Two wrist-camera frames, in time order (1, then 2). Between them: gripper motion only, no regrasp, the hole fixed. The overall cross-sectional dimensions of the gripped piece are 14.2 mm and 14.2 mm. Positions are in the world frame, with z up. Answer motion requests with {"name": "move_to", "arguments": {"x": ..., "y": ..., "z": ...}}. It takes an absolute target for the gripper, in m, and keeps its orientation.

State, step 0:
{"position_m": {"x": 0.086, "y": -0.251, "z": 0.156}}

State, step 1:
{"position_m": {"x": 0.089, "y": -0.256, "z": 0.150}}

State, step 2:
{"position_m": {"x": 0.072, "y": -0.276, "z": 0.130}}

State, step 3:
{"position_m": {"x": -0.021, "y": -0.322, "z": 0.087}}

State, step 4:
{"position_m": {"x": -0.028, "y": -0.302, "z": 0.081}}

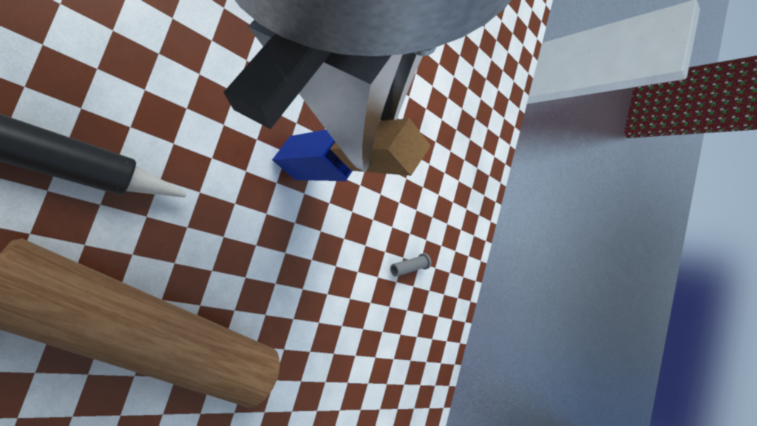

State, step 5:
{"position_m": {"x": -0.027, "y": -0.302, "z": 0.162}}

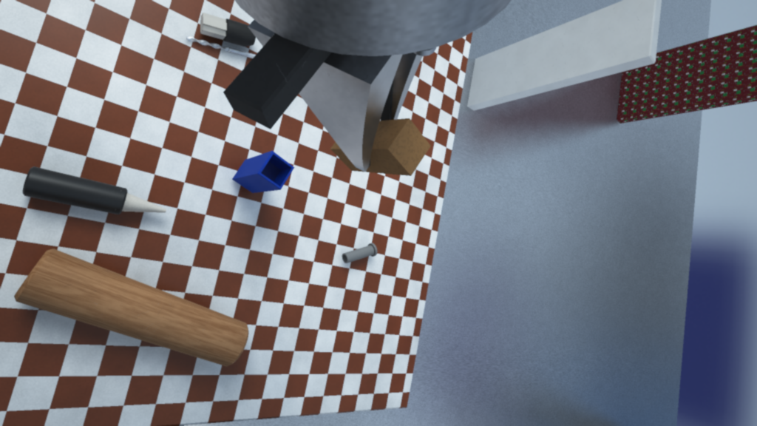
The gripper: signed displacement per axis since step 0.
{"x": -0.113, "y": -0.051, "z": 0.006}

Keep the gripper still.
{"name": "move_to", "arguments": {"x": -0.027, "y": -0.302, "z": 0.162}}
